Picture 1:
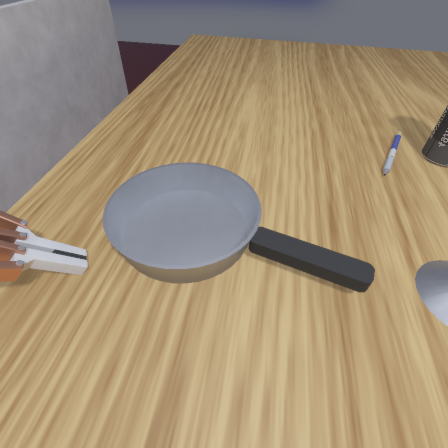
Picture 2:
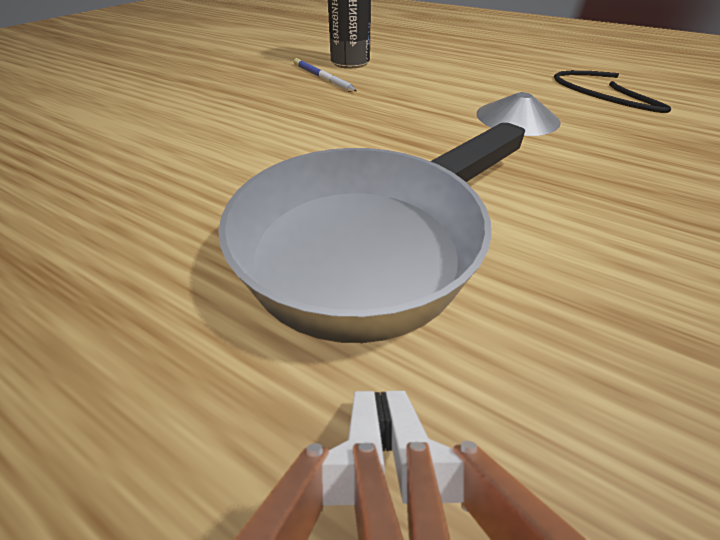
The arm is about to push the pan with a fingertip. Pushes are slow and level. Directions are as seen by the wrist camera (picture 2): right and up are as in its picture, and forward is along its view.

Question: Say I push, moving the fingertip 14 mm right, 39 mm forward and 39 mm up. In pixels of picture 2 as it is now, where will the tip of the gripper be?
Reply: [402, 305]

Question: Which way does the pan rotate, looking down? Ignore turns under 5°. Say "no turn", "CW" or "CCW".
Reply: CCW
